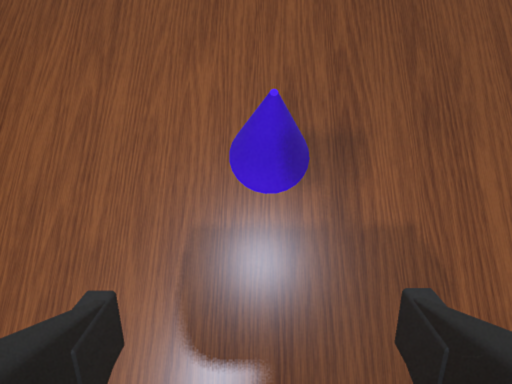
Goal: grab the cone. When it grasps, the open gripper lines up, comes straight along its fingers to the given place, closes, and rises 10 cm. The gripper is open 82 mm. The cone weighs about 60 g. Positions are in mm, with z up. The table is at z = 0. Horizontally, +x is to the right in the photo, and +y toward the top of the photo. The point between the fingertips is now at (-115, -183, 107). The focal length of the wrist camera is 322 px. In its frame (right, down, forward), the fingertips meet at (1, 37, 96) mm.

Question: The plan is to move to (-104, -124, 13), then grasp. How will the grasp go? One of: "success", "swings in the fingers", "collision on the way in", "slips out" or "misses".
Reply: misses

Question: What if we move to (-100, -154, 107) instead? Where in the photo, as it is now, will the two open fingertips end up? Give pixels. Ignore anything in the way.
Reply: (179, 220) and (433, 217)
